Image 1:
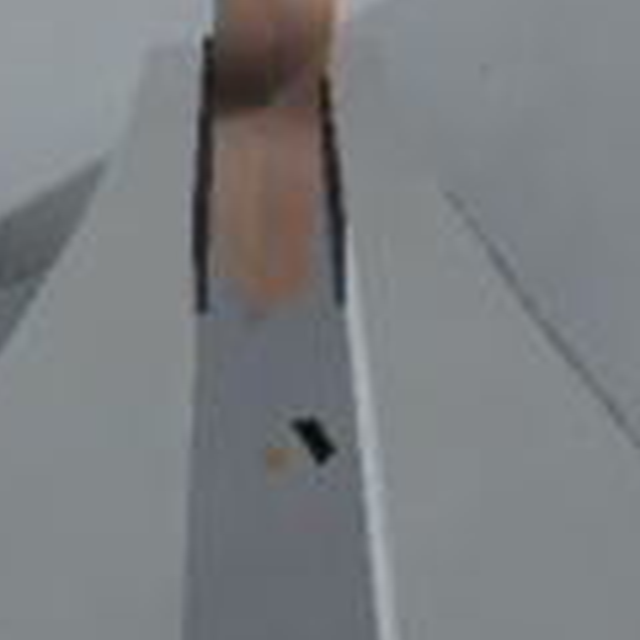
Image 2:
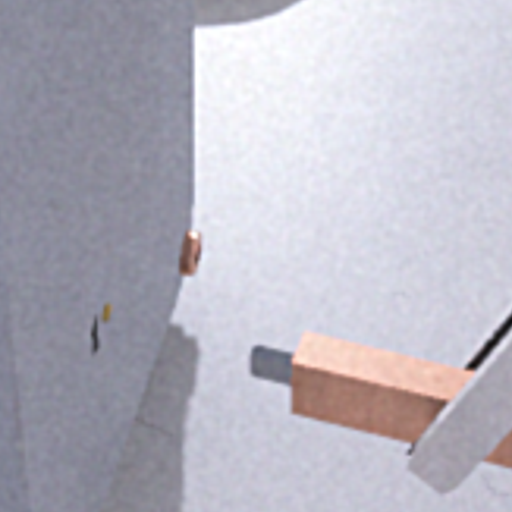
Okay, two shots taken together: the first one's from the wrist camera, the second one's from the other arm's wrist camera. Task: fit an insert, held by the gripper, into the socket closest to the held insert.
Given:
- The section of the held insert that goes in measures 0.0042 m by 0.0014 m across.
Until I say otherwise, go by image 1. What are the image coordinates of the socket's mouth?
(315, 438)
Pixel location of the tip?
(247, 311)
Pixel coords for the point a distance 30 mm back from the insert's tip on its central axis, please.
(270, 36)
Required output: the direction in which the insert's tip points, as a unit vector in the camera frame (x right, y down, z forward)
[-0.12, 0.76, 0.64]
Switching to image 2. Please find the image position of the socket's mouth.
(95, 337)
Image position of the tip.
(251, 361)
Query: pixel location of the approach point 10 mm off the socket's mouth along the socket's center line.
(186, 354)
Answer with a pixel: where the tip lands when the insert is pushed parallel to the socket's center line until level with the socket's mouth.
(106, 334)
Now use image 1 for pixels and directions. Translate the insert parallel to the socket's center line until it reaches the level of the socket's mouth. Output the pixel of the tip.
(252, 428)
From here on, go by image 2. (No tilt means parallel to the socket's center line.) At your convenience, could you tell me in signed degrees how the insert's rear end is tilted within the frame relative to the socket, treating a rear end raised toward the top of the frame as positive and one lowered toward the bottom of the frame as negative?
-3°
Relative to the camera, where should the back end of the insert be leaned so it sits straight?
Away from the camera
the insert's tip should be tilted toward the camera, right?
yes
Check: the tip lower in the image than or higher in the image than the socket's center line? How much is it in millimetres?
Higher, 1 mm
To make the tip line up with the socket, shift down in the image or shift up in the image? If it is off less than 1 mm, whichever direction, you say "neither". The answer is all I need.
neither
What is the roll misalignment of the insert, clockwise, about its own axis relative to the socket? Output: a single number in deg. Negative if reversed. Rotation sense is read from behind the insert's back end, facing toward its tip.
-1
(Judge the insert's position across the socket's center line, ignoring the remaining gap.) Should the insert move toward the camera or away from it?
toward
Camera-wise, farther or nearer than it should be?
Farther
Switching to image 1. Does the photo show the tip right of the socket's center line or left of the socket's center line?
Left
